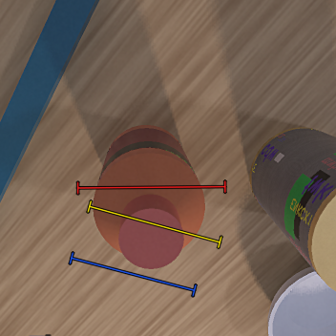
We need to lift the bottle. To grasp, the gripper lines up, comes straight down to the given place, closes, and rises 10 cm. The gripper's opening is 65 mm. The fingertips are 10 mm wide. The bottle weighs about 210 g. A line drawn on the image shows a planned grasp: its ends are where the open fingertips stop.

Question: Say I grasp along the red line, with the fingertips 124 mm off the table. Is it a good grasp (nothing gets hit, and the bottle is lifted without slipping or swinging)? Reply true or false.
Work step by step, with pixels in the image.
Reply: Open fingertips: [77, 187] and [225, 186]
Way in: clear.
The fingers overlap it by 12 mm from their tips.
They only catch its edge, so the first finger pushes it aside.
Answer: false
